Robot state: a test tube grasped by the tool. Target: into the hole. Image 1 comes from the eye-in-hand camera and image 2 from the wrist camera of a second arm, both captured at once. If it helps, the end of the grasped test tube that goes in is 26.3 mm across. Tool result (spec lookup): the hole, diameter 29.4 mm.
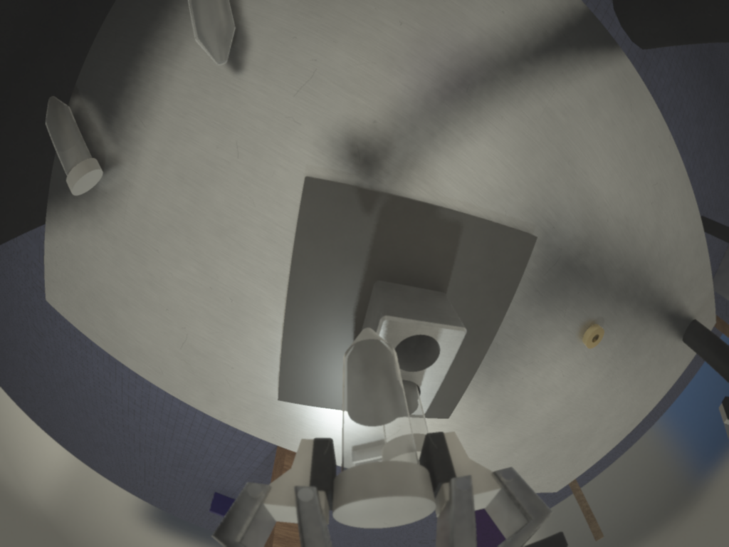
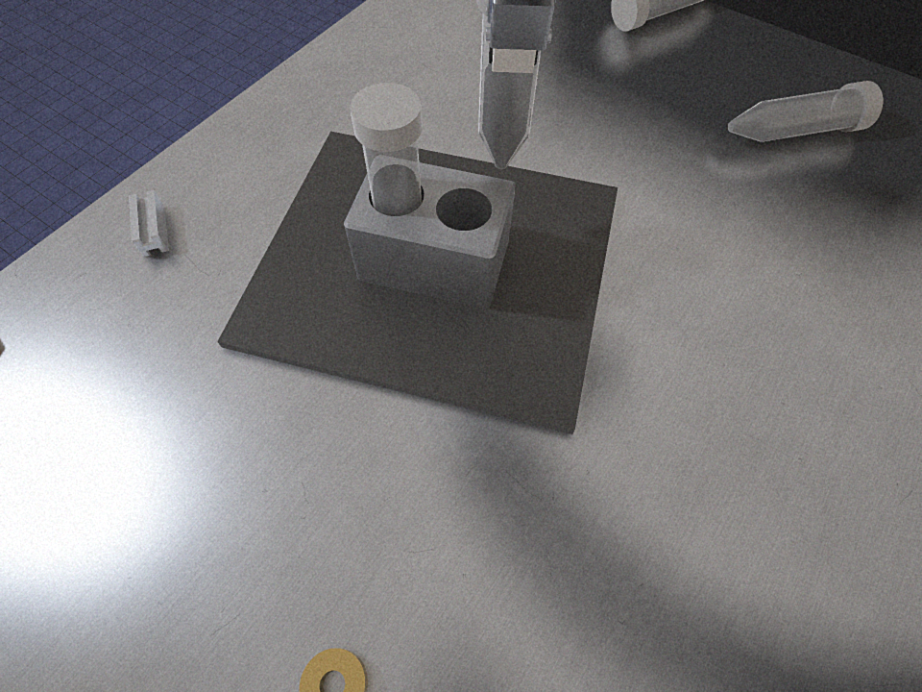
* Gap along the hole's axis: 2.5 mm
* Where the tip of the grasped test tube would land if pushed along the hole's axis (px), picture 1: [367, 330]
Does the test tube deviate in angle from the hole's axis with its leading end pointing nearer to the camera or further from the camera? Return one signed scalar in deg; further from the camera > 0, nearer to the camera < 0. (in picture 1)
0
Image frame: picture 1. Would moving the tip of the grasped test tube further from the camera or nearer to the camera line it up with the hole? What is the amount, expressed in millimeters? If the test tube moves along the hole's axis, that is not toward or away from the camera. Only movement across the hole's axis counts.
Further, 25.2 mm
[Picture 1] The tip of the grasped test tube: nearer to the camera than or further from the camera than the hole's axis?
Nearer
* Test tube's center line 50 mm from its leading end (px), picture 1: [374, 400]
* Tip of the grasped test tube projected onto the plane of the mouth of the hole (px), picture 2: [500, 168]
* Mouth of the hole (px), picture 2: [463, 209]
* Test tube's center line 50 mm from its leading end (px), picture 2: [508, 83]
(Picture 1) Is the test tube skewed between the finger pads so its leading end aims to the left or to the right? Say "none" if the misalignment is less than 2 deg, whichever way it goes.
none
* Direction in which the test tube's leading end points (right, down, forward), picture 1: [-0.04, -0.40, 0.91]
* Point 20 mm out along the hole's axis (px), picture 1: [423, 376]
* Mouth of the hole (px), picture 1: [416, 354]
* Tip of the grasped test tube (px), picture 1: [367, 332]
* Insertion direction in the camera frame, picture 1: [-0.04, -0.40, 0.92]
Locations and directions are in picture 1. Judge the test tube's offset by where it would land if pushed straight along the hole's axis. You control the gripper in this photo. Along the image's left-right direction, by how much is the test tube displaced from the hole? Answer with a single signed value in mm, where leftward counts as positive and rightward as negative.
+25.2 mm
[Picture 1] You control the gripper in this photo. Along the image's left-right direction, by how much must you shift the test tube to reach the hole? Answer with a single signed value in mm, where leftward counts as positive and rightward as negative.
-25.2 mm
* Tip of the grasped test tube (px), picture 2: [501, 165]
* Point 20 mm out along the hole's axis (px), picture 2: [464, 180]
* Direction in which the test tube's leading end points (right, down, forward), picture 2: [0.00, 0.48, 0.87]
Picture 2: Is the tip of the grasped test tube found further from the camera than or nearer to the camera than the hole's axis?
Further
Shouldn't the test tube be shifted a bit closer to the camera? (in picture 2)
Yes
